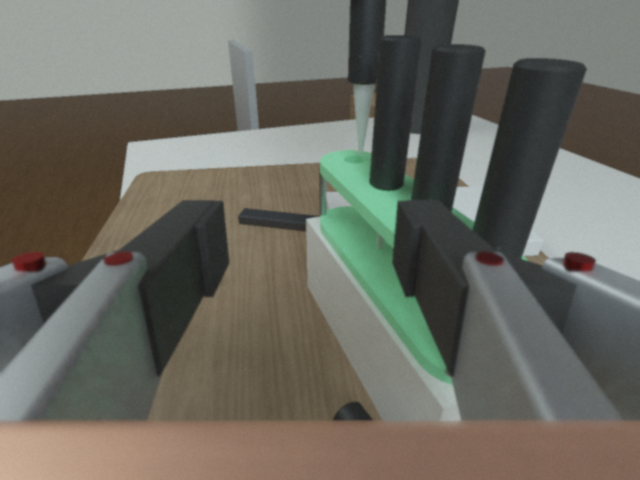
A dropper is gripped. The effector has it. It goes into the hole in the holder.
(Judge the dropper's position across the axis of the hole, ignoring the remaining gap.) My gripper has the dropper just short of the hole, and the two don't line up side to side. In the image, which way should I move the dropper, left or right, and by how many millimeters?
Left, 3.4 mm

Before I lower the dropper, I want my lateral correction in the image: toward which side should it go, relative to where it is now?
The left.
